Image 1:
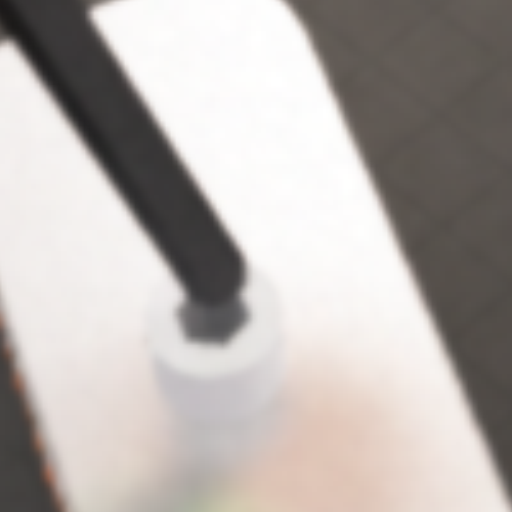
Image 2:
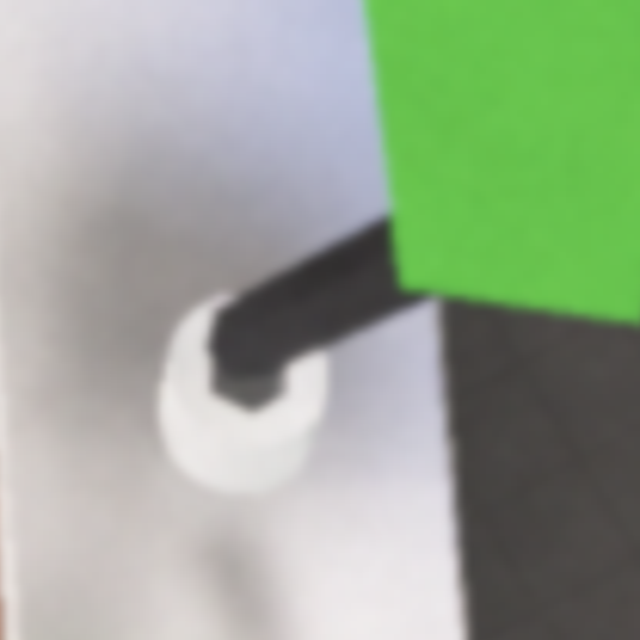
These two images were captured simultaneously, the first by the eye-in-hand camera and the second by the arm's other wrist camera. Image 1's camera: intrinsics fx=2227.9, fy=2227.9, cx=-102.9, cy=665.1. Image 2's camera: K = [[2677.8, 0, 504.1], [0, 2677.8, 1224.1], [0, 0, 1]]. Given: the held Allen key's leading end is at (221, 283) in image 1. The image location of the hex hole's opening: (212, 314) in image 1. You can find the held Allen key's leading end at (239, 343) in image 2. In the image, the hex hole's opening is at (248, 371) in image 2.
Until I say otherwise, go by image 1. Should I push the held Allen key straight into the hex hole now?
No. Tilt the held Allen key's tail end 18.2° to the right and 11.2° toward the viewer, pivoting on its leading end. Twist it 15.1° anticlockwise, as seen from its tail end. Move the held Allen key 0.8 mm to the left. Then slide it straight in.
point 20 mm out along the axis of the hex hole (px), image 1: (189, 145)
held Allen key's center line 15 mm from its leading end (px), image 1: (125, 139)
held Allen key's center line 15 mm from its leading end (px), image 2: (344, 290)
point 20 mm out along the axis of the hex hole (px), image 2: (286, 202)
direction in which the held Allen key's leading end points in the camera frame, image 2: [-0.46, -0.10, 0.88]
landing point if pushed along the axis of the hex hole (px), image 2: (234, 370)
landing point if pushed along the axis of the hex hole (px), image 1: (225, 310)
